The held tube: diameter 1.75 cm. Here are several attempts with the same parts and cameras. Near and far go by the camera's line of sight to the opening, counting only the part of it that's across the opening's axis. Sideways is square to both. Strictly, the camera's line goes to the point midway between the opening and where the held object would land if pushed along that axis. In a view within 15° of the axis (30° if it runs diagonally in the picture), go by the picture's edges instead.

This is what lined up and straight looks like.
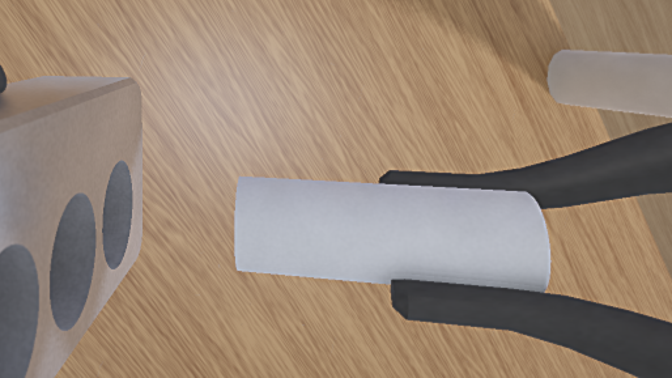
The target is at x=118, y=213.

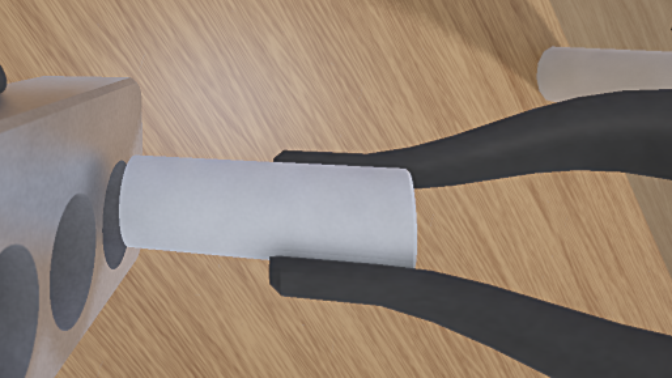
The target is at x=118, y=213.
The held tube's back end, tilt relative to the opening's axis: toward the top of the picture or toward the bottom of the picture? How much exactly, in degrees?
0°

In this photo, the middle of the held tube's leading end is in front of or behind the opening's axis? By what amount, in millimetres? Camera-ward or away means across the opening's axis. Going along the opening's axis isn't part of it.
In front, 3.8 mm

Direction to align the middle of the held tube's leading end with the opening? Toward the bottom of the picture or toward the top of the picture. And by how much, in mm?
Down, 2.8 mm

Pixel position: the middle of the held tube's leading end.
x=133, y=200

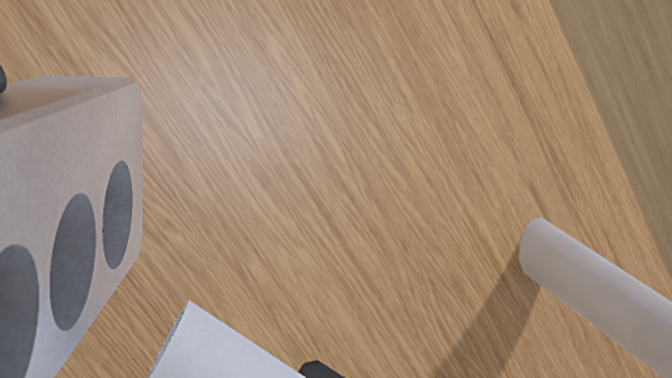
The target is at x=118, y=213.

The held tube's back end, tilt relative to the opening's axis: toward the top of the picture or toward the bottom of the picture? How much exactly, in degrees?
Down, 26°

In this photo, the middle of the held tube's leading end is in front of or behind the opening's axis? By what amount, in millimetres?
Behind, 11.4 mm

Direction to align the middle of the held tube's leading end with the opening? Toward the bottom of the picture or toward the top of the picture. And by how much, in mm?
Up, 22.9 mm

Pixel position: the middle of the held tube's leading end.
x=167, y=340

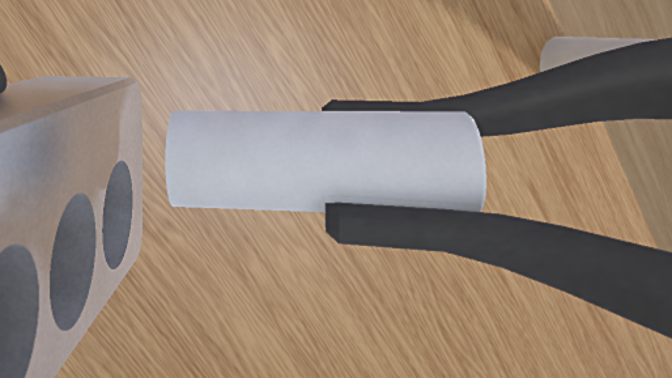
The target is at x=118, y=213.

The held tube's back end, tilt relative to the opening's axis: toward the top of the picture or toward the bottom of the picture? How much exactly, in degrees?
Up, 2°

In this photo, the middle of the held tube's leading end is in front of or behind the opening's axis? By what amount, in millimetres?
In front, 11.0 mm

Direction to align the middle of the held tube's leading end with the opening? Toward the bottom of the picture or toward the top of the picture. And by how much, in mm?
Down, 11.2 mm

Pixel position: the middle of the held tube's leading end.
x=174, y=157

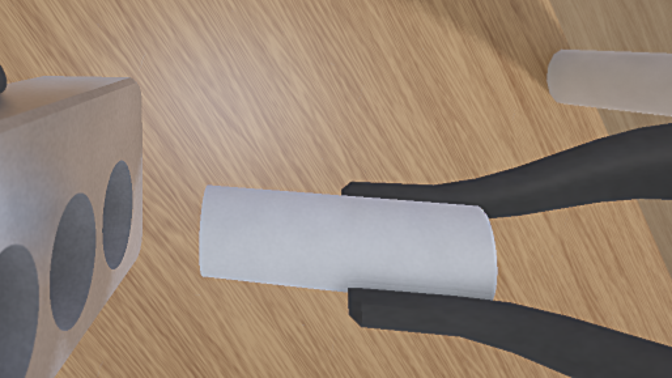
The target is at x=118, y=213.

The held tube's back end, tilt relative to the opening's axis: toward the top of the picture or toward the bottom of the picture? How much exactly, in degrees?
Down, 1°

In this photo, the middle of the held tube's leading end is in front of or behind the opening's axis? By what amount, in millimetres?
Behind, 3.5 mm

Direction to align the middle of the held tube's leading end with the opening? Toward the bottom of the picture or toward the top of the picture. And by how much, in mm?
Up, 1.8 mm

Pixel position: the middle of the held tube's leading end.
x=205, y=229

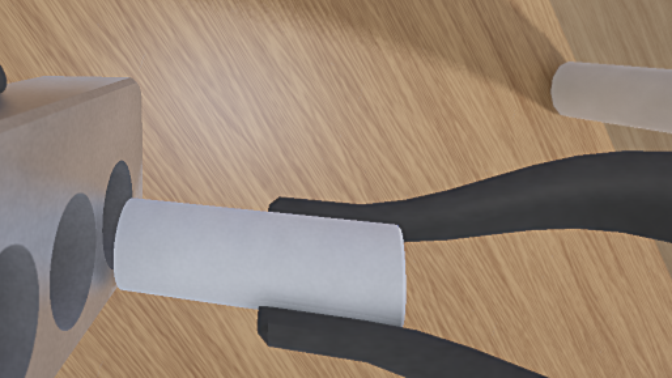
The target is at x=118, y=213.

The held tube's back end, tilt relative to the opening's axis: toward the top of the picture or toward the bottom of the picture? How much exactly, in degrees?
Down, 2°

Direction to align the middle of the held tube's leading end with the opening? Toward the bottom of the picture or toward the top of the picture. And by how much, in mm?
Up, 5.5 mm

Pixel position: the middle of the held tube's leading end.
x=128, y=242

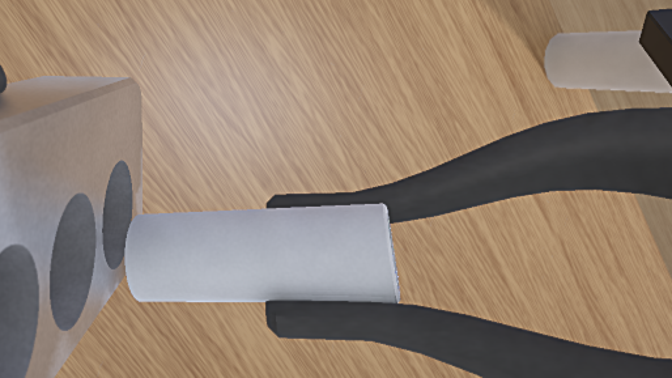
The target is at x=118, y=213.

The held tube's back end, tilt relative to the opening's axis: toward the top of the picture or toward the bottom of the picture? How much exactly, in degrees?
Up, 6°

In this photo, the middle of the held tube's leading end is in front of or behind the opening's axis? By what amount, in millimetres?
Behind, 11.2 mm

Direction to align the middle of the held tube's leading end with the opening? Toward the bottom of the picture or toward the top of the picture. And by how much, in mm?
Up, 8.2 mm

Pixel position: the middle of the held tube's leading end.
x=141, y=256

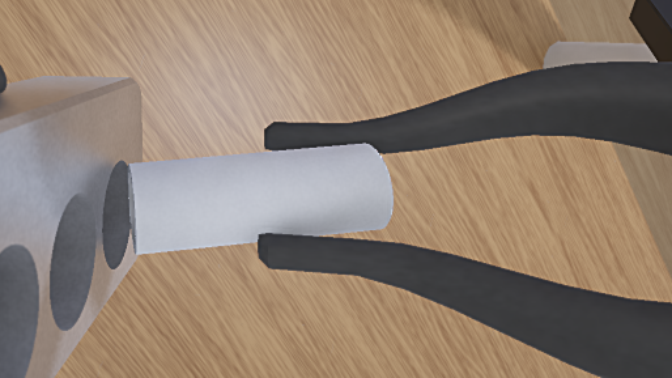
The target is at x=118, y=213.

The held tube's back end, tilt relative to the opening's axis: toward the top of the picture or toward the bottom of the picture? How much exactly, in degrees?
Up, 9°

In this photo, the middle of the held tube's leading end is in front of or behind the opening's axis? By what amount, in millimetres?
In front, 2.1 mm

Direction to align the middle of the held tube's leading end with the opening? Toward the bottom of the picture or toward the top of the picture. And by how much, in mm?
Down, 1.2 mm

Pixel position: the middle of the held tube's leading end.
x=131, y=208
